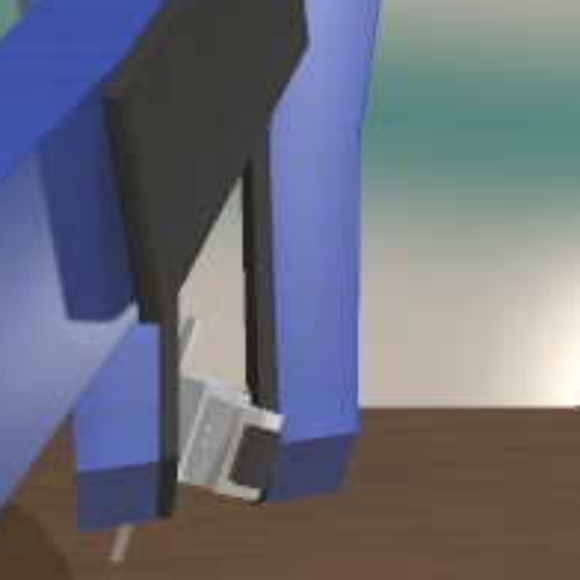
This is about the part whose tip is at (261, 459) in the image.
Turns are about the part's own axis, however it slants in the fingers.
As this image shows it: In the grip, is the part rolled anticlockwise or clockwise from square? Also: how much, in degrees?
Clockwise, 19 degrees
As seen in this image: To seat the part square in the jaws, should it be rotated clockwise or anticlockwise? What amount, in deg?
Anticlockwise, 19 degrees
